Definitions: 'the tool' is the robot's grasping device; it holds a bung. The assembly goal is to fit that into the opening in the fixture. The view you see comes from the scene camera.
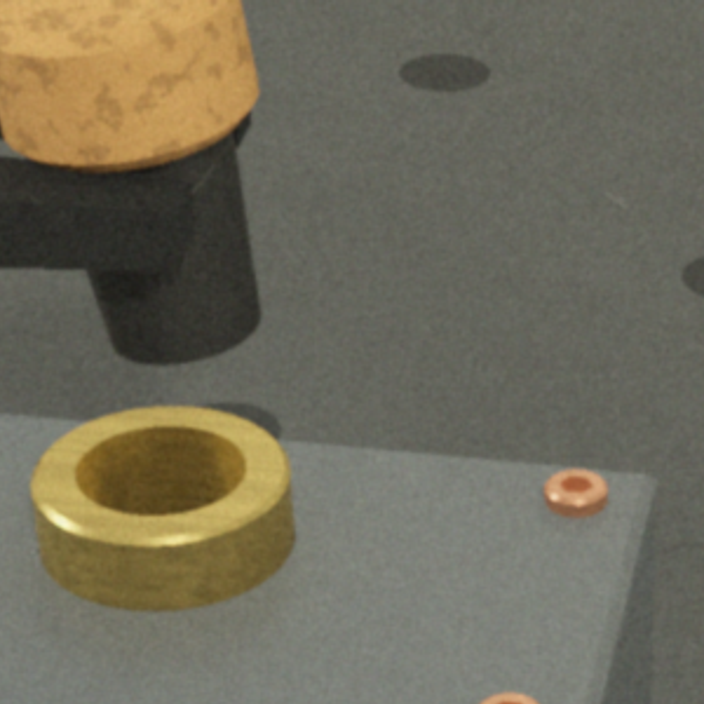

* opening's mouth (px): (161, 469)
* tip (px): (186, 327)
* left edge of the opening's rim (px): (74, 476)
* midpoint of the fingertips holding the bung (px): (215, 165)
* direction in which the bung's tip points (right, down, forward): [0.09, 0.80, 0.60]
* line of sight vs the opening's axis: 58.0 degrees
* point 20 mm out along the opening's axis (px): (135, 221)

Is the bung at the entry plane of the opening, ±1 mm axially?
no
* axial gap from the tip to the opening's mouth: 14.1 mm
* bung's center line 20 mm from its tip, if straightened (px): (161, 52)

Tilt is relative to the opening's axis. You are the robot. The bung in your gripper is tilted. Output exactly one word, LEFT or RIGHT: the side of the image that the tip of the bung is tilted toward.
RIGHT

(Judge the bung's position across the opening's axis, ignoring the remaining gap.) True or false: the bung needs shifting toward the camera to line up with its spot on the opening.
False

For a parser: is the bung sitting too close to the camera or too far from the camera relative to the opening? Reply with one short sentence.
It is too close to the camera.

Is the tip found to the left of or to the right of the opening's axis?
right

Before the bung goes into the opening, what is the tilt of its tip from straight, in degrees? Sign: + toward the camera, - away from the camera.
+2.0°
